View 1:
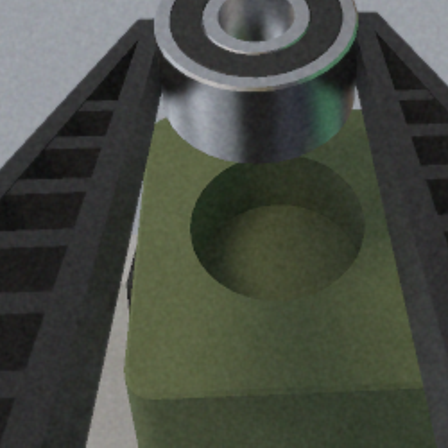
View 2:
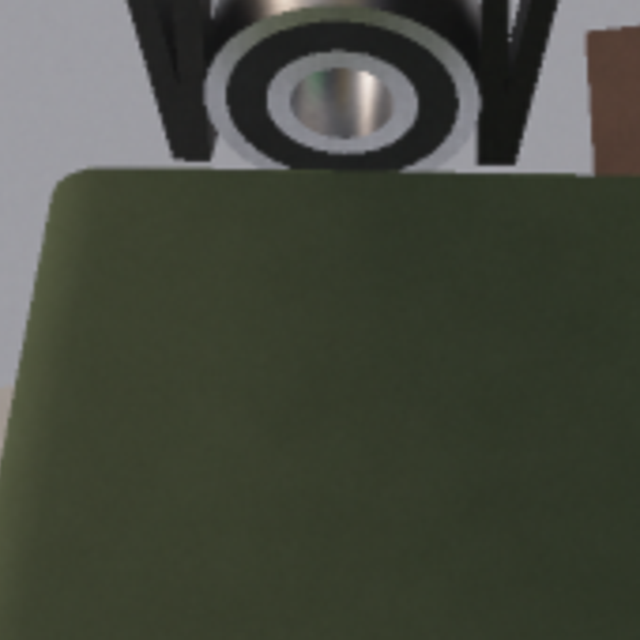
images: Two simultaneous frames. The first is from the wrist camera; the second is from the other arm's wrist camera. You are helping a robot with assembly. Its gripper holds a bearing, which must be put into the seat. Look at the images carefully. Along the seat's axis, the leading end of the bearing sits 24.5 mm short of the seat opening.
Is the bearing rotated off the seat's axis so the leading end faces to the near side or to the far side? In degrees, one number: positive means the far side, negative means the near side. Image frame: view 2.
0.0
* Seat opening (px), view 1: [277, 222]
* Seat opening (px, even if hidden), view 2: [349, 367]
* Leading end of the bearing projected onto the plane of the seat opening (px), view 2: [326, 364]
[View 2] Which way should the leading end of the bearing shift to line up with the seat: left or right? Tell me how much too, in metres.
Right, 0.0016 m
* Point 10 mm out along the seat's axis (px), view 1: [275, 170]
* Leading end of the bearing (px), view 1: [259, 87]
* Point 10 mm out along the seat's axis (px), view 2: [355, 253]
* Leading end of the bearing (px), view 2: [342, 104]
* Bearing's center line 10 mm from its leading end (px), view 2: [347, 13]
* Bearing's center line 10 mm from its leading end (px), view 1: [256, 21]
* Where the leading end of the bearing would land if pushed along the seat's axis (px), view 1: [264, 224]
